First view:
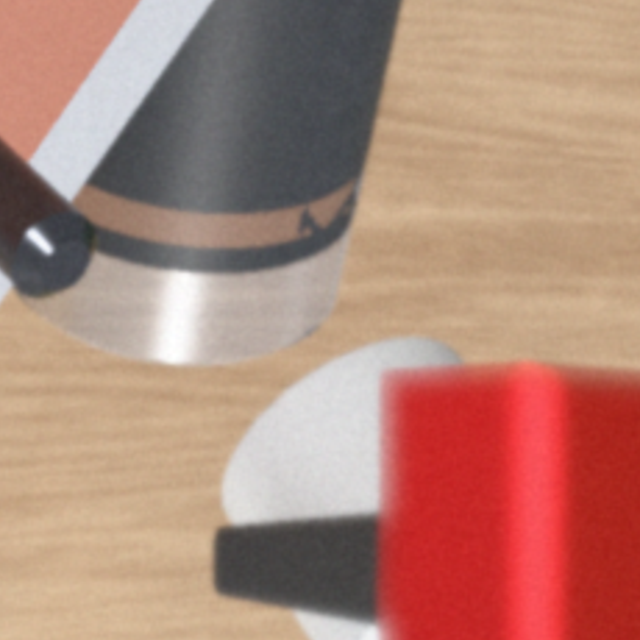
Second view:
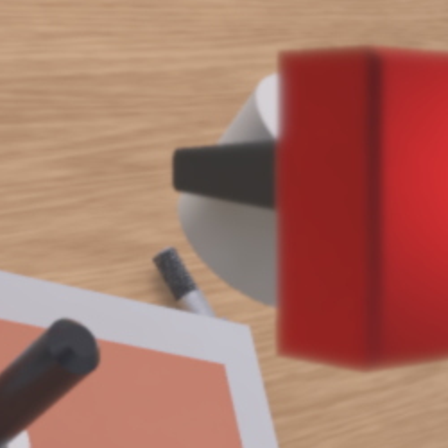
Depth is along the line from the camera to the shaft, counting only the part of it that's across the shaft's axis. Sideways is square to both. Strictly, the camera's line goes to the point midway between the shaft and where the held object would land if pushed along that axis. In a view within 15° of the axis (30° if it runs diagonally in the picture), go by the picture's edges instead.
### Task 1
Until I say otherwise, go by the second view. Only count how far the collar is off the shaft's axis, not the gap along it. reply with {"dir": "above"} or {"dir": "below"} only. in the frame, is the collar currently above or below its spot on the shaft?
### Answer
{"dir": "below"}
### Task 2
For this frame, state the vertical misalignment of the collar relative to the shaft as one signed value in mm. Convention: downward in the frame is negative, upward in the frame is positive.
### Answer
-4 mm
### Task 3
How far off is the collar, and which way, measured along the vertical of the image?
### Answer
4 mm toward the bottom
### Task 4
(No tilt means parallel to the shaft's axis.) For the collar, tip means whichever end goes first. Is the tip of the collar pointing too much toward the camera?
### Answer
Yes
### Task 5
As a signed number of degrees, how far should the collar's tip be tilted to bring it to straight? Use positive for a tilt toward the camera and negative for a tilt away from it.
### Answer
-4°
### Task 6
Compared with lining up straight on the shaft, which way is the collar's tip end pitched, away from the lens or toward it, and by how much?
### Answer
Toward the lens, 4°
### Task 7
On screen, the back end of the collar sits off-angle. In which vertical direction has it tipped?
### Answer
Up
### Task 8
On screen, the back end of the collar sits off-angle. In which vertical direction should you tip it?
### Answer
Down
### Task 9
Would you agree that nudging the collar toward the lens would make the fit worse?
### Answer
Yes
